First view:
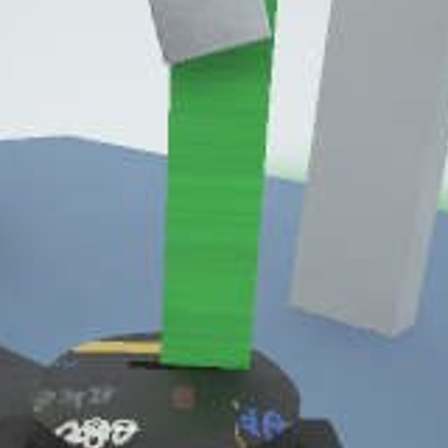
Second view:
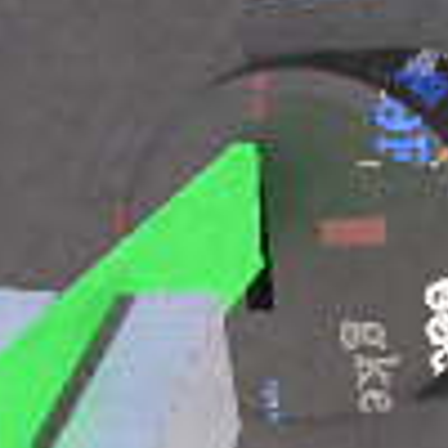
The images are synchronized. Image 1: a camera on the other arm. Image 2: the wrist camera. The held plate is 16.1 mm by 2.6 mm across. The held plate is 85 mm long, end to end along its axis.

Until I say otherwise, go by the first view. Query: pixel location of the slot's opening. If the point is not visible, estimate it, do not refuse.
(174, 365)

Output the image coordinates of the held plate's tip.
(205, 364)

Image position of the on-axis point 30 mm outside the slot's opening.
(177, 205)

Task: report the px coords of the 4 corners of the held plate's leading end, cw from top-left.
(162, 358), (248, 363), (249, 370), (160, 364)

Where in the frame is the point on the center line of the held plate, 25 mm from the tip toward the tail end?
(212, 233)

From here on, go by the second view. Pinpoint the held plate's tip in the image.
(248, 205)

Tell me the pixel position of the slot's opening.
(255, 247)

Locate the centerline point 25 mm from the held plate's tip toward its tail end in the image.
(195, 262)

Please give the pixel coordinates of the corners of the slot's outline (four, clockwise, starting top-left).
(235, 183), (263, 182), (274, 310), (247, 311)

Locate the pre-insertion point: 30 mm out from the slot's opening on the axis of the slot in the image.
(179, 329)

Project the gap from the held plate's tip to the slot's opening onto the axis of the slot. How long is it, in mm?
0.4 mm

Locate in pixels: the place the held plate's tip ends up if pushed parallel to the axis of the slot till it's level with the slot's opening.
(249, 204)

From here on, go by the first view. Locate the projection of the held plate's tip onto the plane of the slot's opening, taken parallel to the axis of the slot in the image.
(205, 365)

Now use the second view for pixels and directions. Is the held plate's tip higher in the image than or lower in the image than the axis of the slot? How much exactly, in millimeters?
higher, 5.6 mm

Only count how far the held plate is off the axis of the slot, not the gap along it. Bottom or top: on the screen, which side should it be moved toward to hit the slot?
bottom

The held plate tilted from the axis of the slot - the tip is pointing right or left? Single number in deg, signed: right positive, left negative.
-2

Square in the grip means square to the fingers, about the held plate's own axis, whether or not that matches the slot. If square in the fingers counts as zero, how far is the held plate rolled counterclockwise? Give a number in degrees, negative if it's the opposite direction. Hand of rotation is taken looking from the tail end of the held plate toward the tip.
0

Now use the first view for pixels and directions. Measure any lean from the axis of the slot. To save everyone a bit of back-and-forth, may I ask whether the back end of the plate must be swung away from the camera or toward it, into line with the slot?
Away

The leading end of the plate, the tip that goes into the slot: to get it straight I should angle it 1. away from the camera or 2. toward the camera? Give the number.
2

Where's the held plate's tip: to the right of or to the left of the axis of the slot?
right

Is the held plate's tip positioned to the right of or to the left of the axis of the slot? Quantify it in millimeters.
right, 5.6 mm
